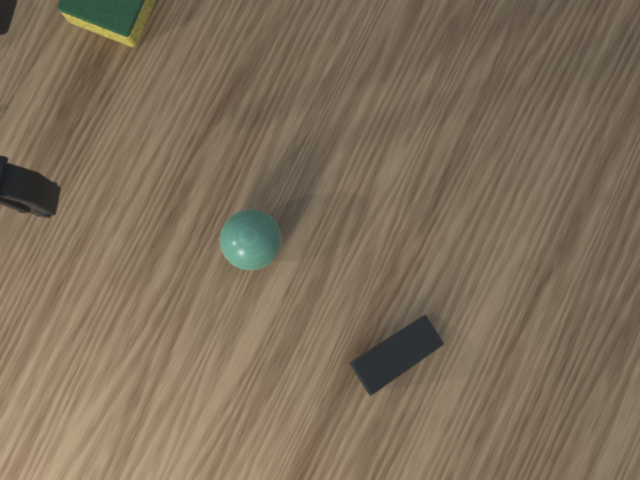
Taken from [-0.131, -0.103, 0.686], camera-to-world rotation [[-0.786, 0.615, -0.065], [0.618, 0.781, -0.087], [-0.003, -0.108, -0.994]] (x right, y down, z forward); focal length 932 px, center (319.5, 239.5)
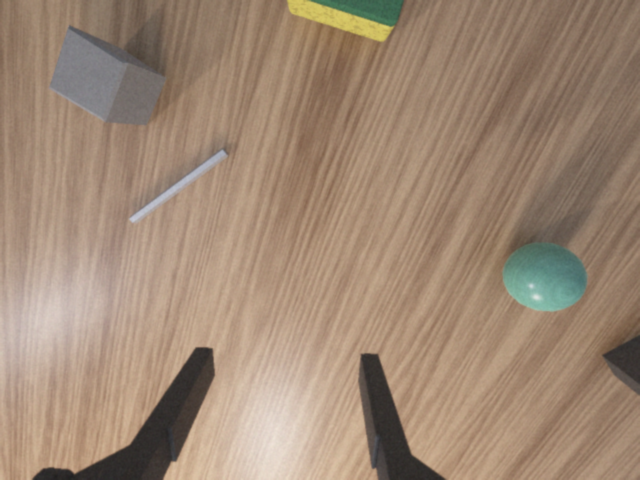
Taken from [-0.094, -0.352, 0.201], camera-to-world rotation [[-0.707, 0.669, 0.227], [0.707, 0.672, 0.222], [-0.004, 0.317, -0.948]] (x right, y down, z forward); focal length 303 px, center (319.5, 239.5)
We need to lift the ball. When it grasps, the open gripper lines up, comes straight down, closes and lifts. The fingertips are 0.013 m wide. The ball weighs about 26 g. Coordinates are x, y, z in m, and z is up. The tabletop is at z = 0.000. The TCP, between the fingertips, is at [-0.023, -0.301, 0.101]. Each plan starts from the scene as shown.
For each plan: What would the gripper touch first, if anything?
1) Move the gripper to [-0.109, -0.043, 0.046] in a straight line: Nothing
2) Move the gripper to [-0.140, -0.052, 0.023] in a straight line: The wedge
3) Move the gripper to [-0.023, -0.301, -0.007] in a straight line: The table
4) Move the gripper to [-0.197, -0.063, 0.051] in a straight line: Nothing
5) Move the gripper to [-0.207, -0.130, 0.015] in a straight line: The ball
